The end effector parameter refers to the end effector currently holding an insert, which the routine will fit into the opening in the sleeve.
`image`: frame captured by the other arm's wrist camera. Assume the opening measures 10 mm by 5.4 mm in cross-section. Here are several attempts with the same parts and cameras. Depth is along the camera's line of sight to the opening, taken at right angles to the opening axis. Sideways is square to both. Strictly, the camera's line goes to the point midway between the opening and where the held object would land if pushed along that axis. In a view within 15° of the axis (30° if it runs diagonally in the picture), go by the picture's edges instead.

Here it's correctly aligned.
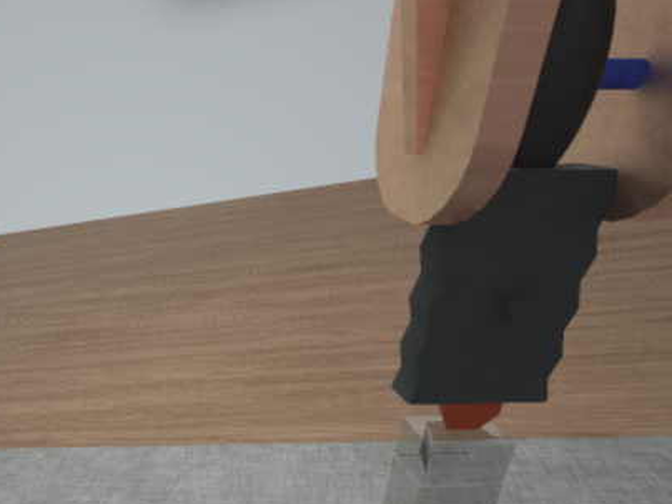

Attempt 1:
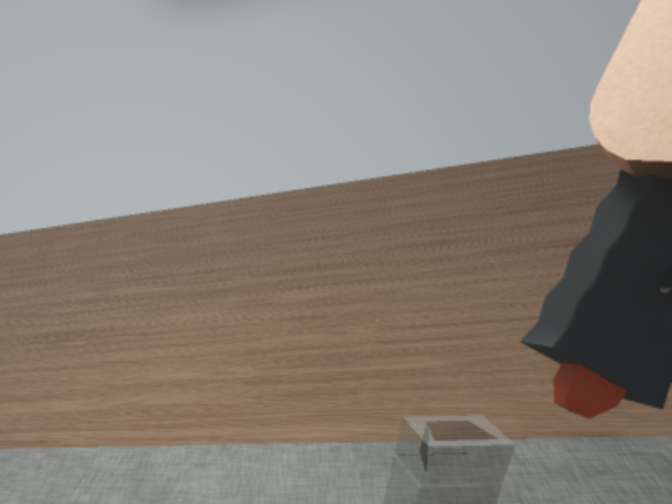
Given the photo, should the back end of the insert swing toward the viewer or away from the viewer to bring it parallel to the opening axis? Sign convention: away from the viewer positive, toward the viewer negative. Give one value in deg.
-30
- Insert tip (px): [569, 410]
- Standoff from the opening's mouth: 5.4 mm

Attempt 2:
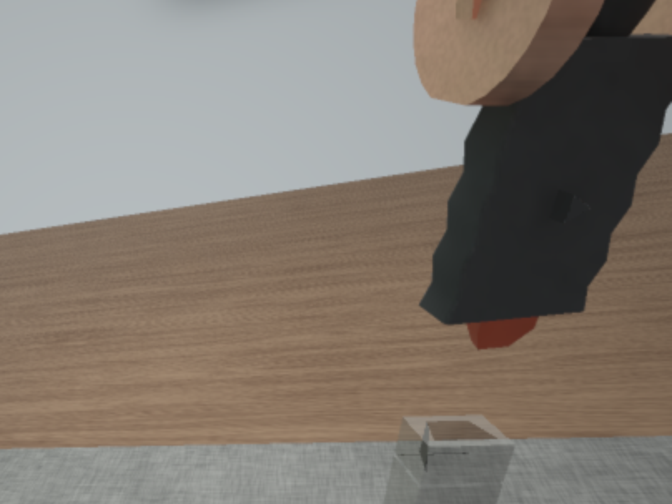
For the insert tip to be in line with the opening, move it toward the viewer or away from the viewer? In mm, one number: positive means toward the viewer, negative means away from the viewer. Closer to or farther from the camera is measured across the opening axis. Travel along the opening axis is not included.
-1.1
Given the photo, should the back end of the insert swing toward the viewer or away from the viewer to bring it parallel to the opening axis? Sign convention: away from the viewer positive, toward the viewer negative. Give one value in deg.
6
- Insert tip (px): [487, 343]
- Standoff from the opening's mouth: 15.2 mm

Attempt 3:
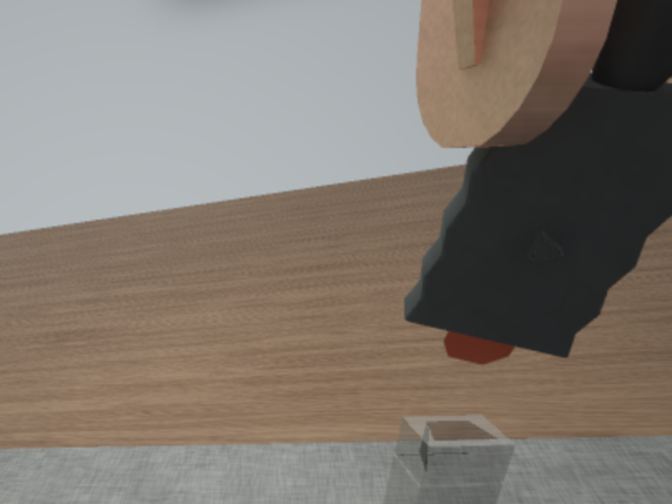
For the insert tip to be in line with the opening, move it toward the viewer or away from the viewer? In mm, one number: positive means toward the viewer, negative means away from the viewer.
0.5
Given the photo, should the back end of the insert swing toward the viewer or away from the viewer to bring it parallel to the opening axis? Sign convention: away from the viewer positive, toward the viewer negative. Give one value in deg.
13
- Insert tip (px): [464, 355]
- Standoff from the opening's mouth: 12.1 mm

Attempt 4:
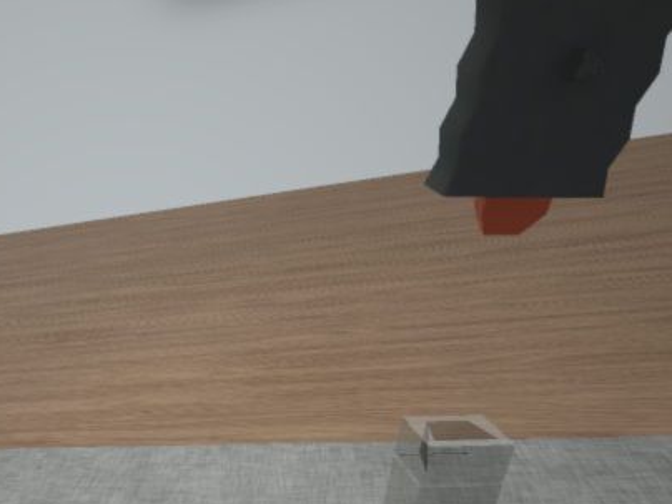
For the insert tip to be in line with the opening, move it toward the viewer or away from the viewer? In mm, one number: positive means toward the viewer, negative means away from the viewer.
2.1
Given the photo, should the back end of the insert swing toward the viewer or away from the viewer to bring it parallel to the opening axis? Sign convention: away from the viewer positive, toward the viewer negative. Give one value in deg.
6
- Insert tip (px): [495, 232]
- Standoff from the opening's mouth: 30.1 mm

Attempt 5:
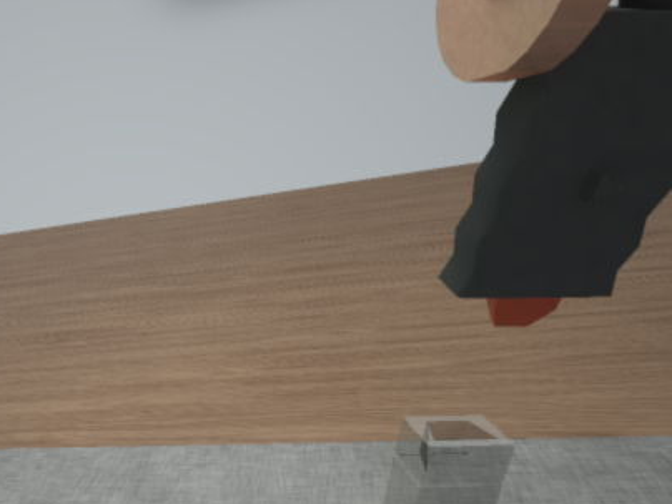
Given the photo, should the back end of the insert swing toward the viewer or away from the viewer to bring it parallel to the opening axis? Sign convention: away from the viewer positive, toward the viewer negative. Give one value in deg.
8
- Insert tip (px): [506, 321]
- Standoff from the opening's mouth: 18.0 mm

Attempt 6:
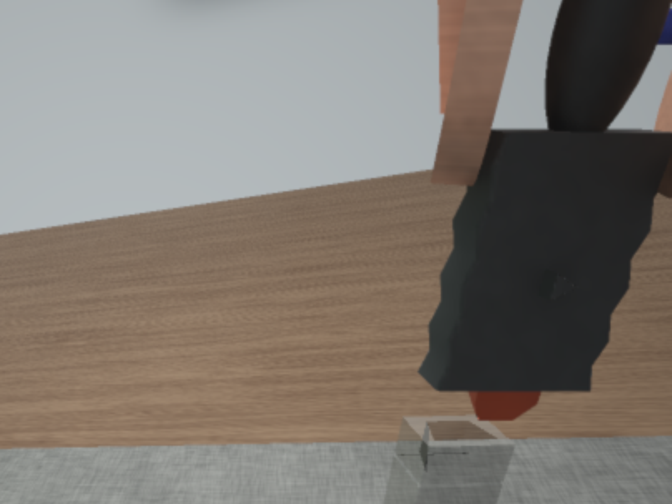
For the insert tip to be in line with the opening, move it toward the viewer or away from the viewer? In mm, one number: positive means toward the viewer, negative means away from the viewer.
-3.3
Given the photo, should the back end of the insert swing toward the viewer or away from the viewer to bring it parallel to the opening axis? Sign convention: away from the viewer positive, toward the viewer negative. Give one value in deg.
0
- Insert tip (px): [490, 416]
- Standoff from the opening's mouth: 5.4 mm

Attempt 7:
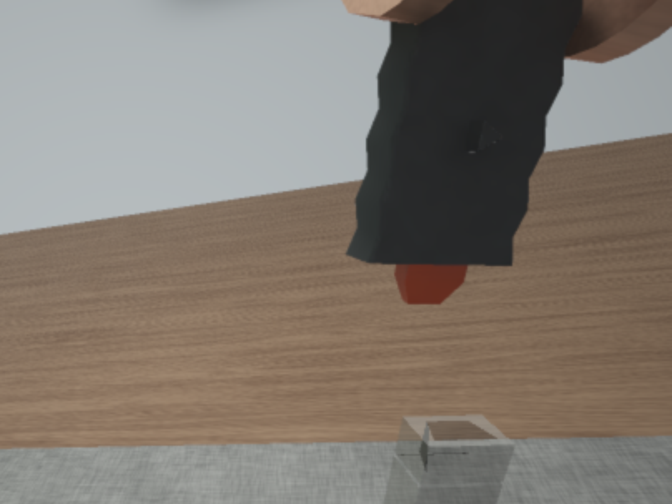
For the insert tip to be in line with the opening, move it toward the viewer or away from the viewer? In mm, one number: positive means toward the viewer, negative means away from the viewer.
-7.6
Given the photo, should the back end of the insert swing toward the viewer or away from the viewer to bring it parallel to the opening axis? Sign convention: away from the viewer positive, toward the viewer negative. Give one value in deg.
-6
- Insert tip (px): [418, 302]
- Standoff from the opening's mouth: 21.7 mm
